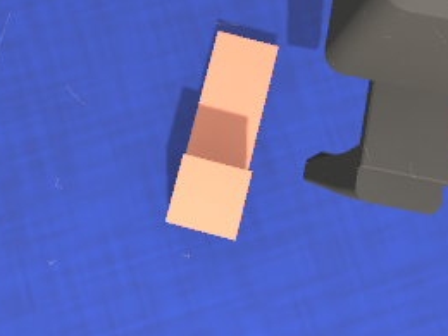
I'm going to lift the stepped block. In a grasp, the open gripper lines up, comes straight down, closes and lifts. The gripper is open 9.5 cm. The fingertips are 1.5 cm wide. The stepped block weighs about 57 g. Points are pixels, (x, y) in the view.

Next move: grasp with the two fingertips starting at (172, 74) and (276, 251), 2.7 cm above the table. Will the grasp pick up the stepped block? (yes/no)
no
